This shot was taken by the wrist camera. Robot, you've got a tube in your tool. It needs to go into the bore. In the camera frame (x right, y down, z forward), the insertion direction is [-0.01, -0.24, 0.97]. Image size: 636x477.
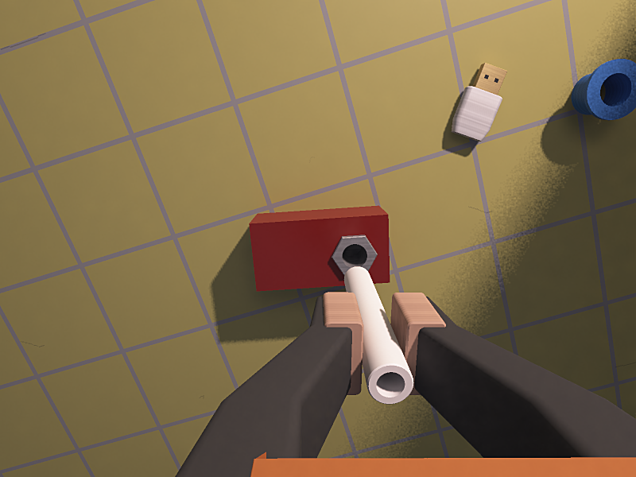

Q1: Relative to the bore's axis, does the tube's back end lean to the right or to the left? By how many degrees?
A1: 0 deg
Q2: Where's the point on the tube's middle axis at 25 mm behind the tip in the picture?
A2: (364,302)
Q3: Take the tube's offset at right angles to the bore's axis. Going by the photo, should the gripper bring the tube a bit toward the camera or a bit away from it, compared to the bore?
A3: A bit toward the camera, 4.3 mm.
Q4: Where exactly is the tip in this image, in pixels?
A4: (357,279)
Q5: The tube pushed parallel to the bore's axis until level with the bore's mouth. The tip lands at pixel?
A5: (352,265)
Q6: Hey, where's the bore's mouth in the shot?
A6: (354,256)
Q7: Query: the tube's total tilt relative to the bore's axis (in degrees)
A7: 0 deg
